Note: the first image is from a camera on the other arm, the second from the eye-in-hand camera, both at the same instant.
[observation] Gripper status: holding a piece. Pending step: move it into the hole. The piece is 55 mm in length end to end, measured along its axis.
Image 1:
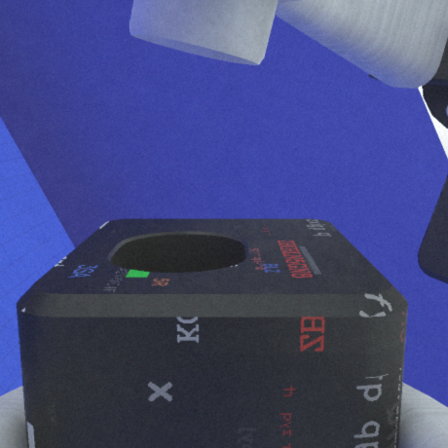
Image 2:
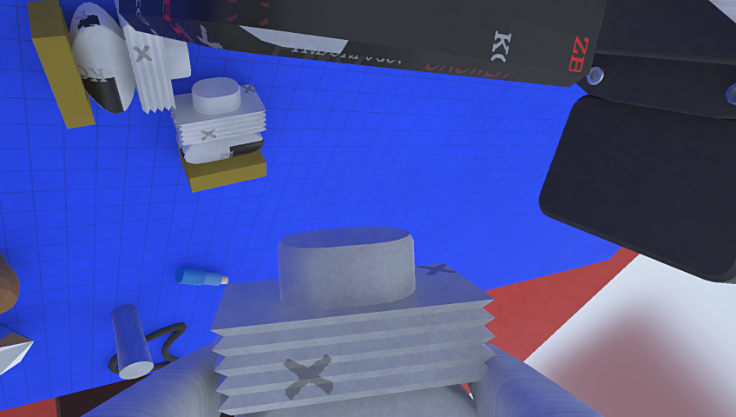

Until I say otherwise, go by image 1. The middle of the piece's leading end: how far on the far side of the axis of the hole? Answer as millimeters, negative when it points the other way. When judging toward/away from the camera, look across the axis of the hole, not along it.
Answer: -3
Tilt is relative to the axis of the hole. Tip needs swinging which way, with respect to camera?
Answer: Toward the camera.
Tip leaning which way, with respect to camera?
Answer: Away from the camera.
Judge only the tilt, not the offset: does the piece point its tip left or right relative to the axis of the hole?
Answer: Left
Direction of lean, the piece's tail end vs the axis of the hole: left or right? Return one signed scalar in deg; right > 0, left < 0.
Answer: +13
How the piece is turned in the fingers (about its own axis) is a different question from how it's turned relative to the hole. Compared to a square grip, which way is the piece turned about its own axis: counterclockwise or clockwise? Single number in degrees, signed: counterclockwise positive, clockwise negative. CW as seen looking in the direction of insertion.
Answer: -10
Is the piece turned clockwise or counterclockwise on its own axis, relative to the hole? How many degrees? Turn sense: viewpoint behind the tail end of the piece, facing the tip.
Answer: Counterclockwise, 24°
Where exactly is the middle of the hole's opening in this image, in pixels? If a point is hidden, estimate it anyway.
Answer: x=180, y=248
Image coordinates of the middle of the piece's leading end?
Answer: x=193, y=49
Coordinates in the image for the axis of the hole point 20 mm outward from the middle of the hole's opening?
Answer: x=178, y=117
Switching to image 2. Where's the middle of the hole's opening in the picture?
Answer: x=340, y=56
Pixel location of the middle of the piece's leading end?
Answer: x=345, y=236
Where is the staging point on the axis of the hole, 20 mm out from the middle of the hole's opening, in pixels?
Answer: x=327, y=181
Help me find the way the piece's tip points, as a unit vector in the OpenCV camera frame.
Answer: [-0.05, -0.99, -0.14]
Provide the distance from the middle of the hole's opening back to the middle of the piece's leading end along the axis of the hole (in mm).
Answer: 29 mm
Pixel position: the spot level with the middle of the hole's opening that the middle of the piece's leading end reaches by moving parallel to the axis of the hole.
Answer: x=365, y=59
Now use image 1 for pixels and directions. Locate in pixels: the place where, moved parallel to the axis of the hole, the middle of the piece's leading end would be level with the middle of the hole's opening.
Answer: x=195, y=253
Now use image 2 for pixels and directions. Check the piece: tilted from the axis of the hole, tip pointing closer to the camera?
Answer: No
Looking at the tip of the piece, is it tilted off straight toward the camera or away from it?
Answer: Away
